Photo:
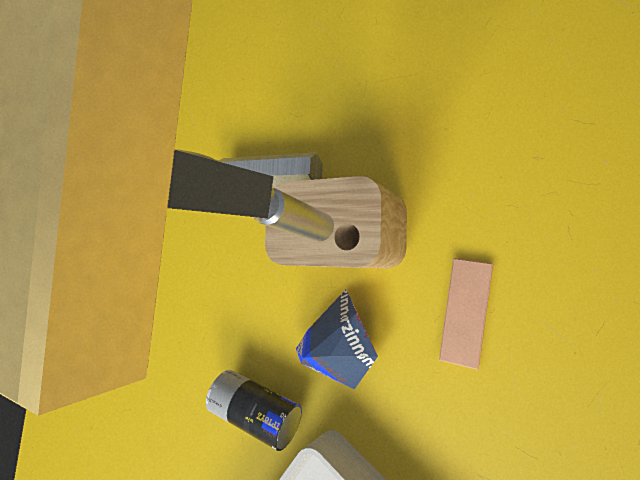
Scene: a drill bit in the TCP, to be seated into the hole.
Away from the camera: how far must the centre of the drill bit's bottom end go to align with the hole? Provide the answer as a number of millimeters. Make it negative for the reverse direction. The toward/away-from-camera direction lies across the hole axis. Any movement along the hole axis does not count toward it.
-2
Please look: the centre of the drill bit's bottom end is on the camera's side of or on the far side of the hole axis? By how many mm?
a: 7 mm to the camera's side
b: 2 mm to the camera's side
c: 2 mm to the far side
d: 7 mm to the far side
c
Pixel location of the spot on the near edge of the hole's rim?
(359, 239)
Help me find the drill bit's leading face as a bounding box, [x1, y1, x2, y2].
[310, 215, 332, 238]
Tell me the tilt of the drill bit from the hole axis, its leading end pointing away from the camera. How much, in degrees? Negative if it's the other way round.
1
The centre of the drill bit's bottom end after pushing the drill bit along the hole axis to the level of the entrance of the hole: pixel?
(343, 232)
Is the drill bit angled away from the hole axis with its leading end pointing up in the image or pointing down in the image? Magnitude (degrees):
down, 4 degrees
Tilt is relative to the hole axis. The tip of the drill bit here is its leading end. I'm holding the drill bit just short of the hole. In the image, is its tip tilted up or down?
Down
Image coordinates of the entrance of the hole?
(346, 236)
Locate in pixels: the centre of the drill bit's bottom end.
(321, 227)
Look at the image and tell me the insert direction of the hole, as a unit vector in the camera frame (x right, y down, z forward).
[0.44, 0.08, 0.90]
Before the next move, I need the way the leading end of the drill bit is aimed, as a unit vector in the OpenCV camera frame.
[0.41, 0.13, 0.90]
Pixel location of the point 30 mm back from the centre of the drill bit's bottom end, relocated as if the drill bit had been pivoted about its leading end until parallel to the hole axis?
(283, 218)
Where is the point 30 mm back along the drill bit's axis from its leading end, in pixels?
(285, 213)
